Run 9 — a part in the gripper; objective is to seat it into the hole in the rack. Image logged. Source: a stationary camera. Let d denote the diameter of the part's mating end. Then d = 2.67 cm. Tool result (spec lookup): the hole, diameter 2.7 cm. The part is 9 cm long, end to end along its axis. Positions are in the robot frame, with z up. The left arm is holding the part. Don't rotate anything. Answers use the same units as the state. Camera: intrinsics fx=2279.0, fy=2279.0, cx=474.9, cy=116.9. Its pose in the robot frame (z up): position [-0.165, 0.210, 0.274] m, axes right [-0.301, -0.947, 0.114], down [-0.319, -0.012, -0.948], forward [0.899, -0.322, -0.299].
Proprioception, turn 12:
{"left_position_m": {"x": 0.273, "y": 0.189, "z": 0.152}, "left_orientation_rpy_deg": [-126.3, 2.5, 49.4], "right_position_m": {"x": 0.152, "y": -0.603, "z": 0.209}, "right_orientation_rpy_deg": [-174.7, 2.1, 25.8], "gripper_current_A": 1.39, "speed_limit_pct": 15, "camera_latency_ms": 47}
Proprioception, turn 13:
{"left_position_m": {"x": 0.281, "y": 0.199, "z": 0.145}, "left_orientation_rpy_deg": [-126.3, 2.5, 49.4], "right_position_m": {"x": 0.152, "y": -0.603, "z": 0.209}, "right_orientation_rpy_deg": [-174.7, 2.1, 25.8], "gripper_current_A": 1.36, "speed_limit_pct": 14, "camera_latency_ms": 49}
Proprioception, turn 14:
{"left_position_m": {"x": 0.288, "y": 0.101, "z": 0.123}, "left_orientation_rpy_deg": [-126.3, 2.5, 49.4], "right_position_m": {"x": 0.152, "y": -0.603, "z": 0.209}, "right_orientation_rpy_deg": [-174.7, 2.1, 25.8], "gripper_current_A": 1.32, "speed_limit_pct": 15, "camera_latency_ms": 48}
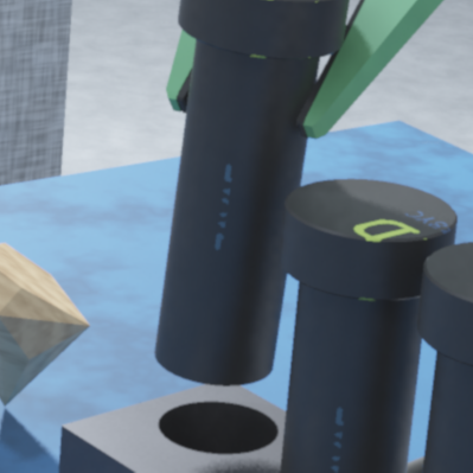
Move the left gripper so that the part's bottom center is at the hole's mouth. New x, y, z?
{"x": 0.284, "y": 0.100, "z": 0.108}
